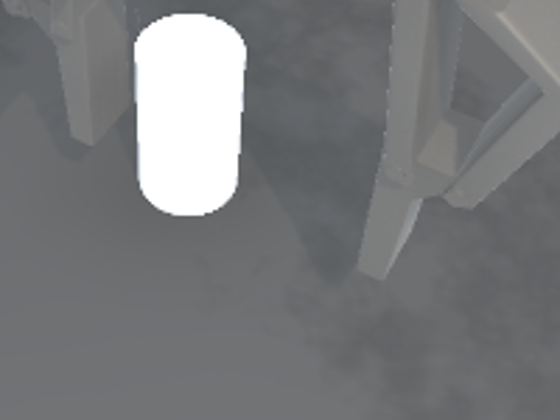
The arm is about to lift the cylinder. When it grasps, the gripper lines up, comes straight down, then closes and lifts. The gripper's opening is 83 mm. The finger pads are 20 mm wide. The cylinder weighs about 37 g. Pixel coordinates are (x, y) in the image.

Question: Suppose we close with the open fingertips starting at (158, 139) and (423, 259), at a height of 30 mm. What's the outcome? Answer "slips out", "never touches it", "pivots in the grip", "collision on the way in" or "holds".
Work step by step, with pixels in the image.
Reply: Way in: a finger hits the cylinder at (154, 48).
Answer: collision on the way in
